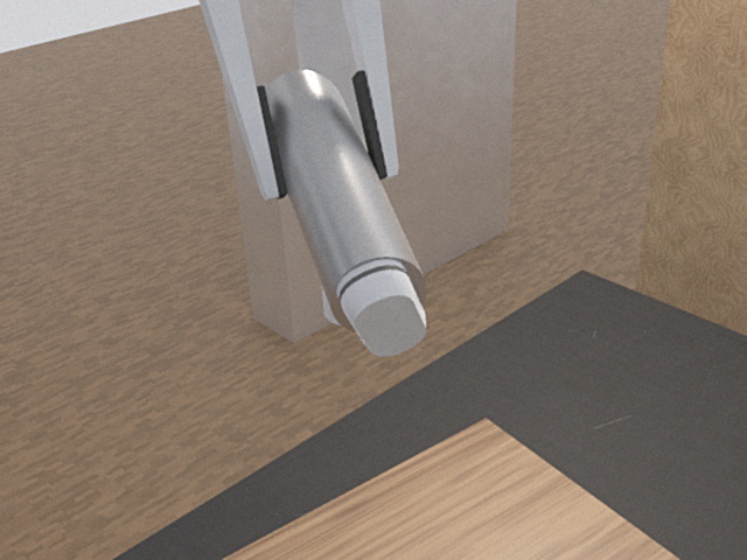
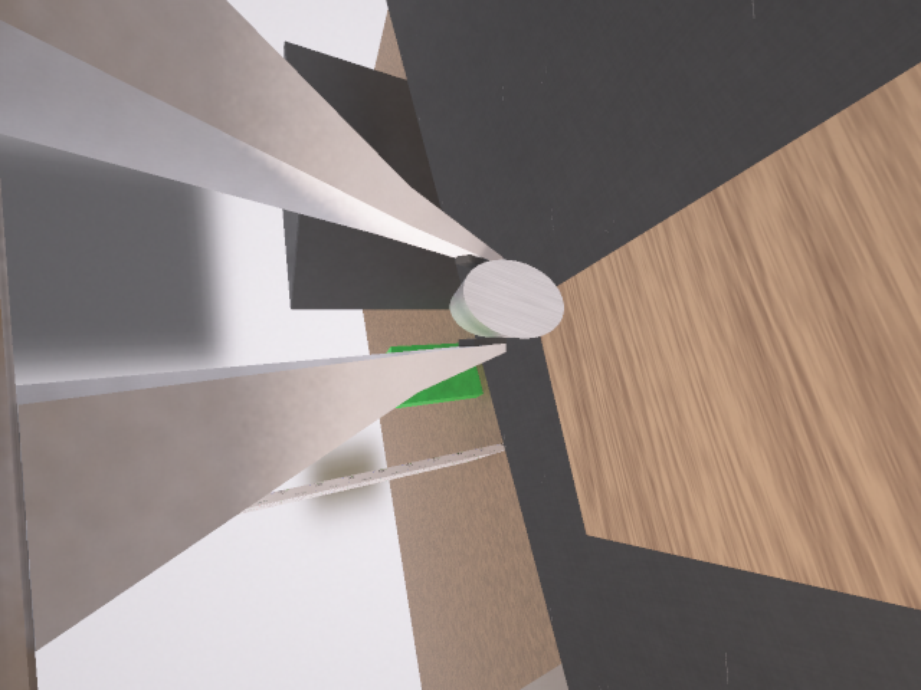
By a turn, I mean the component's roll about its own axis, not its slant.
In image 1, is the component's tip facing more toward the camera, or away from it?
Toward

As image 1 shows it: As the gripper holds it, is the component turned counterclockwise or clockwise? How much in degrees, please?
Counterclockwise, 21°
